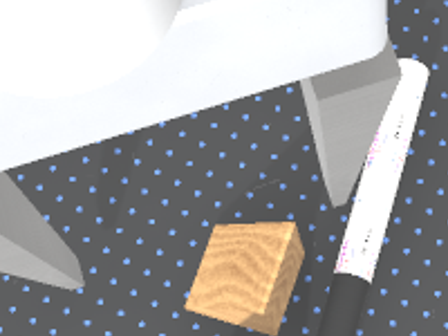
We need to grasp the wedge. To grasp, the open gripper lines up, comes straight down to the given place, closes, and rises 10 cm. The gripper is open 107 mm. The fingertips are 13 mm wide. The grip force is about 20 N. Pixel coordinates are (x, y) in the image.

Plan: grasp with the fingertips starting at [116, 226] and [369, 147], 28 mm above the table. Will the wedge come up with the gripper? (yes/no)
no
